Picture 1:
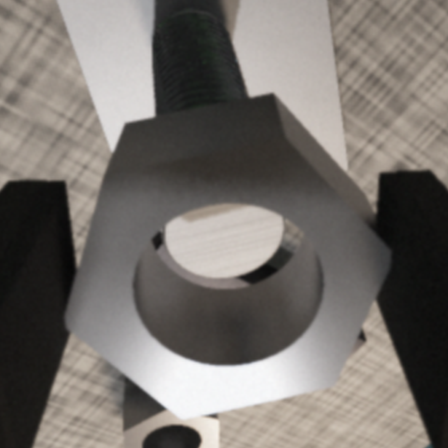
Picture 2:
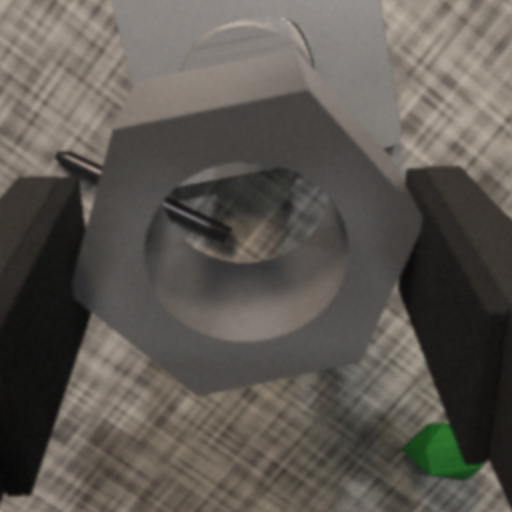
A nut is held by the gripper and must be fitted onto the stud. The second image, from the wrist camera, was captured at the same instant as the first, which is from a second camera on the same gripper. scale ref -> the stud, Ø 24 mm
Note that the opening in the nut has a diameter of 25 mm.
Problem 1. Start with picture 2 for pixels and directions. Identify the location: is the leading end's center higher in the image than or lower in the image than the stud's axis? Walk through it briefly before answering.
Leading end at (246, 189), stud at (247, 93)
Gap along the axis ≈ 13.6 mm
Pushed straight on, it lands at (253, 169)
Its miss has a component of 75.7 px toward the bottom of the picture
Scale that way ≈ 6.01 px/mm
Offset = 75.7 / 6.01 = 12.6 mm
Answer: Lower
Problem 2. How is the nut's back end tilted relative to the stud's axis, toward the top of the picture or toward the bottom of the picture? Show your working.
Leading end at (246, 189)
20 mm back along its center line: (248, 255)
If it were straight, that would be at (231, 229)
The difference has a component of 27.2 px toward the bottom of the picture
At about 7.82 px/mm, that's 27.2 / 7.82 = 3.5 mm
Its back end leans asin(3.5 / 20) = 10° that way, so its leading end points toward the top of the picture
Answer: Down
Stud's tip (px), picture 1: (225, 232)
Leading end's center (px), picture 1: (227, 221)
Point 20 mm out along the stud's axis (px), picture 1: (238, 307)
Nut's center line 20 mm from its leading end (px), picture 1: (229, 288)
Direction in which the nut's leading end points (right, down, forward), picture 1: [-0.10, -0.40, 0.91]
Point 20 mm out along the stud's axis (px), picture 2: (234, 110)
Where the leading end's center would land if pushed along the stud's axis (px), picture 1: (219, 175)
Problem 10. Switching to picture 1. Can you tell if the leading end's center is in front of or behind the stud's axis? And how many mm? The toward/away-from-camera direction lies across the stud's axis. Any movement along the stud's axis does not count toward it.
In front, 12.6 mm
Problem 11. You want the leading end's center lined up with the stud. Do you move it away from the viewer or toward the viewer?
Away
